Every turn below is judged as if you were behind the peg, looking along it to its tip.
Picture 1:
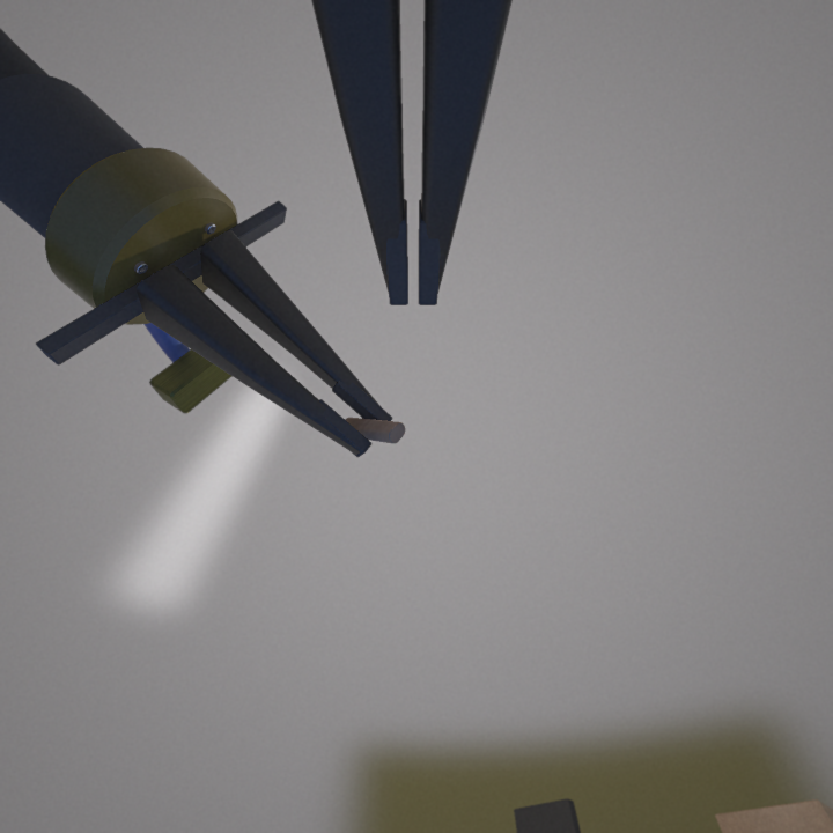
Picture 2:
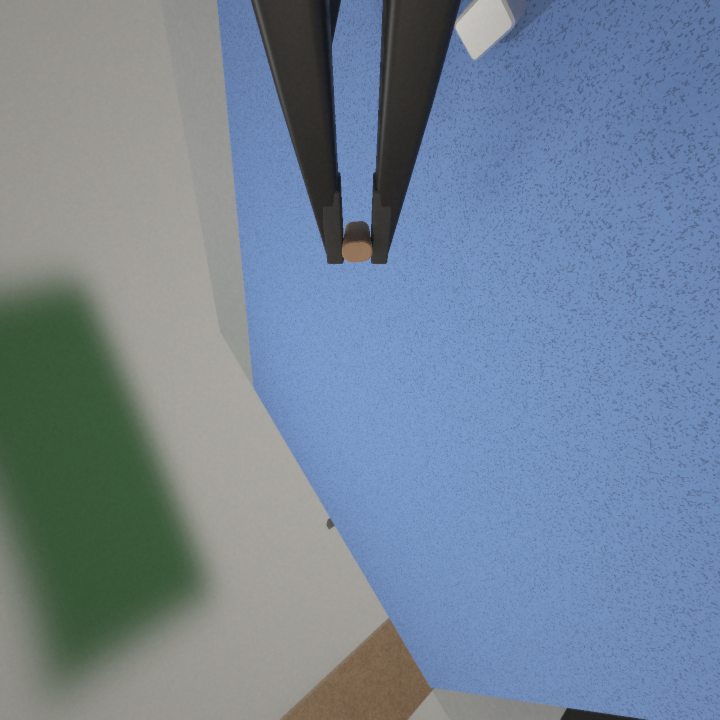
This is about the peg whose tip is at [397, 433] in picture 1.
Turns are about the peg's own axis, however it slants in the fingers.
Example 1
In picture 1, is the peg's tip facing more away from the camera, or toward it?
toward
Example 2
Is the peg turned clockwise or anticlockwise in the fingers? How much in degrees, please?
4° anticlockwise
